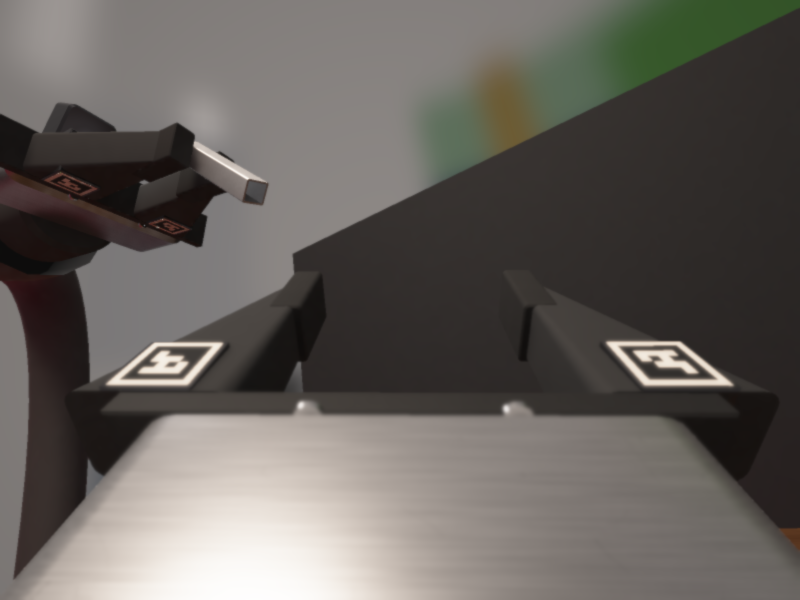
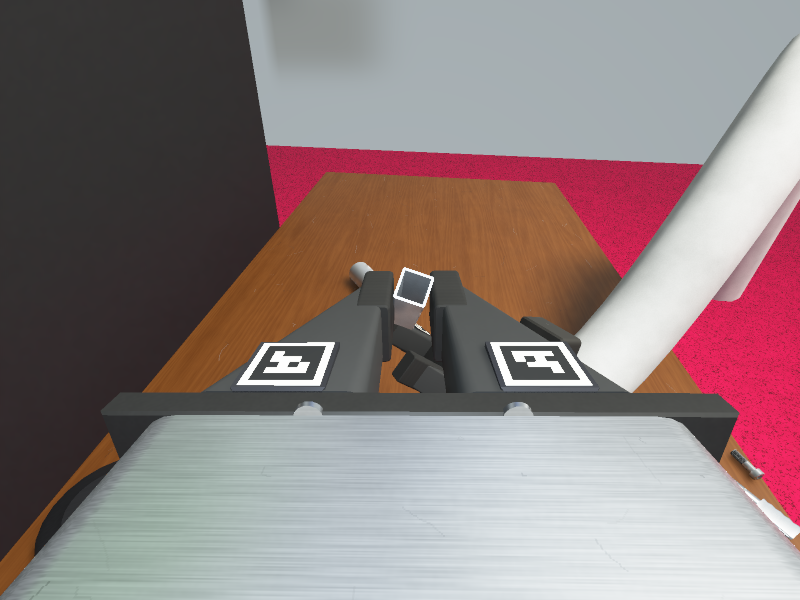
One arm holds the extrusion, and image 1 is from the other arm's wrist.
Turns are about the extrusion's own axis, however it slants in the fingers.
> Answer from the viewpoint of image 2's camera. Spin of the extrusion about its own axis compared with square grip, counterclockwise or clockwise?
Clockwise

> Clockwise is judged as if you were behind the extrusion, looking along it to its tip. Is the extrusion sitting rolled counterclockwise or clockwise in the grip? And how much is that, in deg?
Clockwise, 19°

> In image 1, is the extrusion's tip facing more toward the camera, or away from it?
Toward
